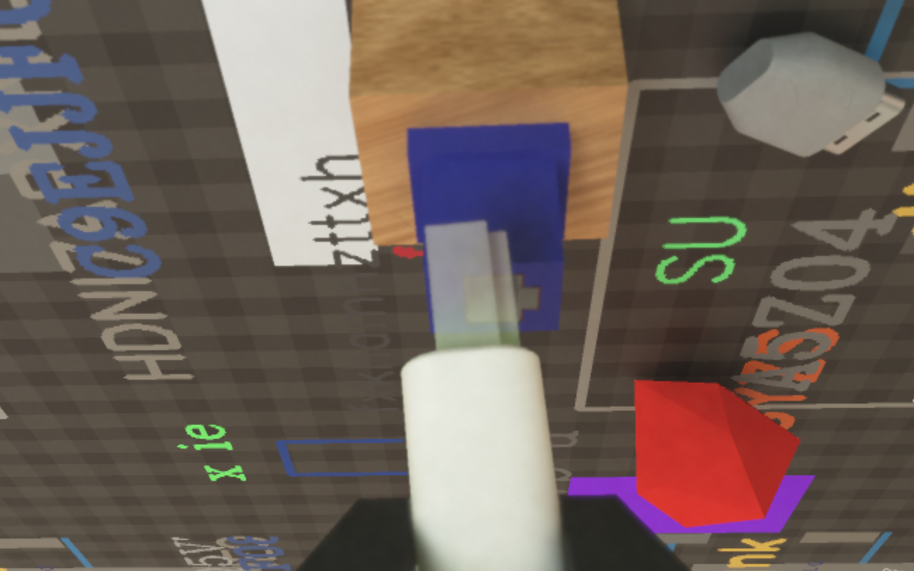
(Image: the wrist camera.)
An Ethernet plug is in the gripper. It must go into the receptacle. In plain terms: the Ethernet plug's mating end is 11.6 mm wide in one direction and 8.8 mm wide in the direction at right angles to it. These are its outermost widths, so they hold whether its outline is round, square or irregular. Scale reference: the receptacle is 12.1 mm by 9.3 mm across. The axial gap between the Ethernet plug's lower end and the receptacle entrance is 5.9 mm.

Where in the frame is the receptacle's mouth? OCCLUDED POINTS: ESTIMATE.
x=493, y=299
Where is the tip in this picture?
x=456, y=243
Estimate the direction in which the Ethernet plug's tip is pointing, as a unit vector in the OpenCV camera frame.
[-0.07, -0.89, 0.45]
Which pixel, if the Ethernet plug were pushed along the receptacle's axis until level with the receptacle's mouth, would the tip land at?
x=455, y=200
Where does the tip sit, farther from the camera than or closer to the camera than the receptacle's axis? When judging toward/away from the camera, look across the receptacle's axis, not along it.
closer
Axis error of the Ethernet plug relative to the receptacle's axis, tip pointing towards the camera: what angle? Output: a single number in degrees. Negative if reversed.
8
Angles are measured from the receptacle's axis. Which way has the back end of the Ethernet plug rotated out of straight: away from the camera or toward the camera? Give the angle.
Away from the camera, 8°
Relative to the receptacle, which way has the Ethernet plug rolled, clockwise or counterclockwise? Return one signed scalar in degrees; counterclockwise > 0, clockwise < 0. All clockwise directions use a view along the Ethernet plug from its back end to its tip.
0
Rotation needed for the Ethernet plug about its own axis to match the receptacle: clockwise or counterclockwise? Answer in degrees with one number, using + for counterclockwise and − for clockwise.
0
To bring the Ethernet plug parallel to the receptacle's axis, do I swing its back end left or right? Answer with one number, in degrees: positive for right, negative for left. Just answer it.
-4
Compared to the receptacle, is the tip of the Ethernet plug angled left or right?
Left.
